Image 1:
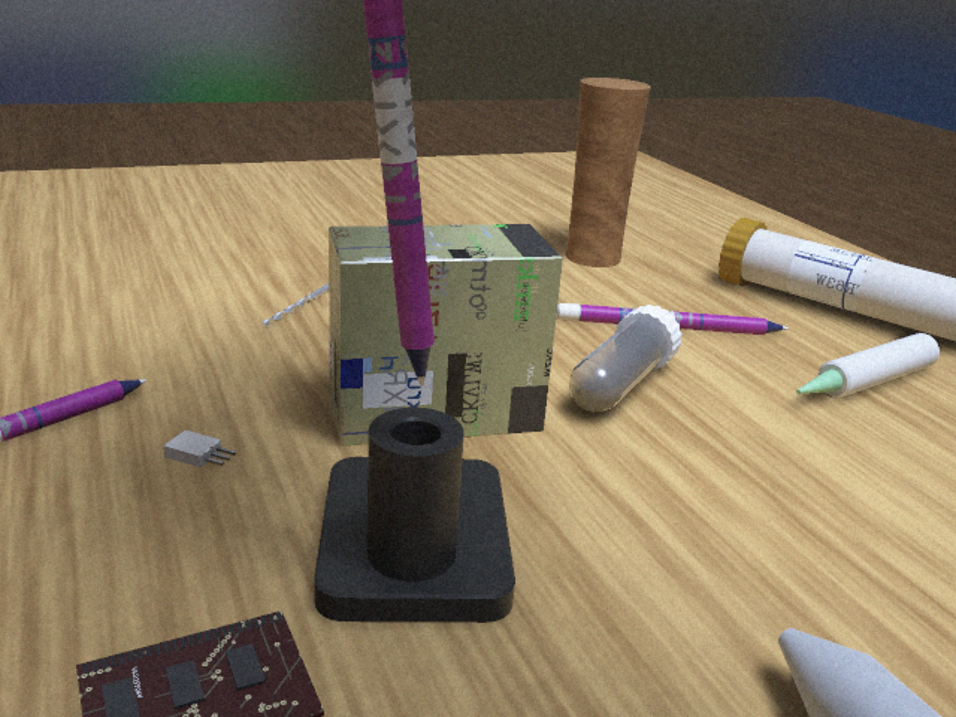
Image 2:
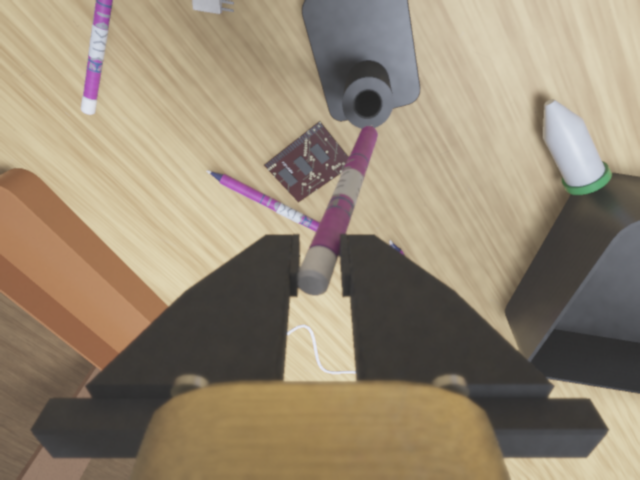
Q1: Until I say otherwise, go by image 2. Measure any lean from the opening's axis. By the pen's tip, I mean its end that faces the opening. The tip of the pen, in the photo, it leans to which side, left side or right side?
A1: right
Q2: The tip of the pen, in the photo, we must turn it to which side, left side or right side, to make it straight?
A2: left
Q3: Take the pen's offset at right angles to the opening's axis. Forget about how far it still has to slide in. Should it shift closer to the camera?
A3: Yes
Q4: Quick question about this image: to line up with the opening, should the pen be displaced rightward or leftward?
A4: It should be displaced leftward.
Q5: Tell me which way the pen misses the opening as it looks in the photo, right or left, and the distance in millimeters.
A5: Right, 2 millimeters
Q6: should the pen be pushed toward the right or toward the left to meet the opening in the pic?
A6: toward the left
